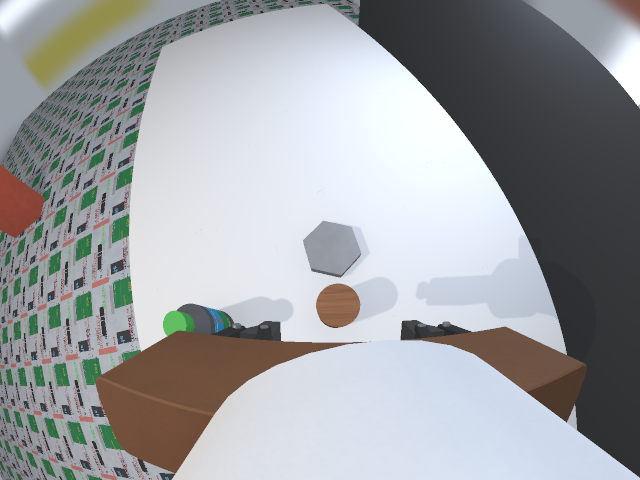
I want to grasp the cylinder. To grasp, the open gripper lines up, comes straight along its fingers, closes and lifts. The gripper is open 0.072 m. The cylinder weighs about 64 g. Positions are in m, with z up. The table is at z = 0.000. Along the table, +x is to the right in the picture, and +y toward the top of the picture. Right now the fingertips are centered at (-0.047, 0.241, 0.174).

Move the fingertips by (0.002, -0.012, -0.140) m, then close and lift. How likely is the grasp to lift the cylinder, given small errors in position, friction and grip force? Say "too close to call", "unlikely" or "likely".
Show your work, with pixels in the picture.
Open fingertips: (302, 342) and (366, 341)
Their height above the table: 0.034 m
Way in: clear.
Between the pads: nothing. They close 0.012 m to the side of it.
Answer: unlikely

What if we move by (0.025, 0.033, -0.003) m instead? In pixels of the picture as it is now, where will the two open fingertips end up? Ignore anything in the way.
(323, 278) and (432, 277)

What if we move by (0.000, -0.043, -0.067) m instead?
(293, 381) and (378, 380)

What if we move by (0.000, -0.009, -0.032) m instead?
(288, 344) and (388, 344)

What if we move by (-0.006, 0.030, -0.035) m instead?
(282, 291) and (378, 292)

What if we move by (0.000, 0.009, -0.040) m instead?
(289, 320) and (385, 319)

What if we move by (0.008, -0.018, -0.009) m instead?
(295, 359) and (409, 357)

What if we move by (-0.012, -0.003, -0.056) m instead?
(278, 334) and (367, 335)
